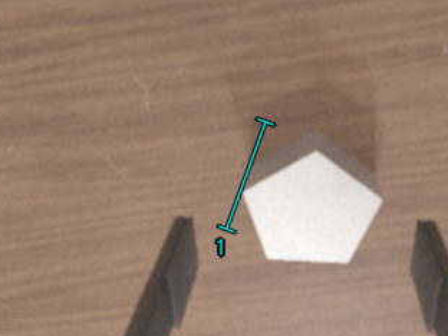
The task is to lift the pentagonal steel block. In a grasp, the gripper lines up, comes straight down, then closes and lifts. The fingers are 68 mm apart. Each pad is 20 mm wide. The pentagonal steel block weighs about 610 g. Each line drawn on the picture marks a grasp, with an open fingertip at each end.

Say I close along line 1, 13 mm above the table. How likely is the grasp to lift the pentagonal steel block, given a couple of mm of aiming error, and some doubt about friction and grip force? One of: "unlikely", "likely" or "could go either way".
unlikely
